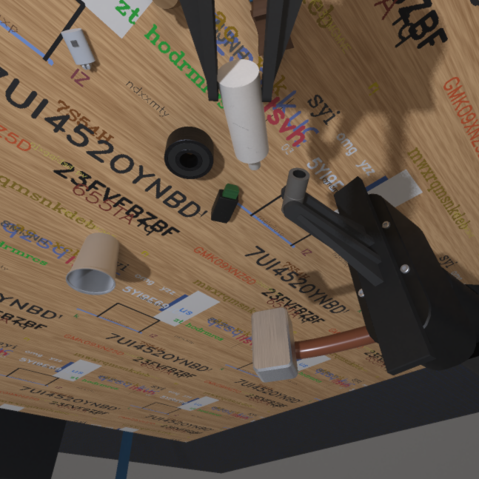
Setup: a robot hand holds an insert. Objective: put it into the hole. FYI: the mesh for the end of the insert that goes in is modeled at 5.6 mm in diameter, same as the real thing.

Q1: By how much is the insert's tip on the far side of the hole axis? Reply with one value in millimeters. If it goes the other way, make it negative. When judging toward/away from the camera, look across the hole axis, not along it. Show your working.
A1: Tip at [254, 165], hole at [299, 174]
Gap along the axis ≈ 4.1 mm
Pushed straight in, it lands at [253, 173]
Its miss has a component of 6.8 px closer to the camera
Scale that way ≈ 1.24 px/mm
Offset = 6.8 / 1.24 = 5.5 mm
So: -5.5
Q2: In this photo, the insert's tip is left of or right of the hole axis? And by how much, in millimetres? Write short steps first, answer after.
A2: Tip at [254, 165], hole at [299, 174]
Gap along the axis ≈ 4.1 mm
Pushed straight in, it lands at [253, 173]
Its miss has a component of 44.9 px left
Scale that way ≈ 2.12 px/mm
Offset = 44.9 / 2.12 = 21.2 mm
So: 21.2 mm left
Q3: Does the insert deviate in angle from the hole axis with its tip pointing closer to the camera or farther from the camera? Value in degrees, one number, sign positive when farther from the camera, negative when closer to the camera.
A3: 17
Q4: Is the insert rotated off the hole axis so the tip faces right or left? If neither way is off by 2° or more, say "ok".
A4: Right
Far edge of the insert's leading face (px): [255, 161]
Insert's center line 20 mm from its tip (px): [248, 134]
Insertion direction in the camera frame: [-0.09, 0.73, 0.68]
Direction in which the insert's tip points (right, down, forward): [0.14, 0.52, 0.84]
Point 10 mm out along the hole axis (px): [303, 156]
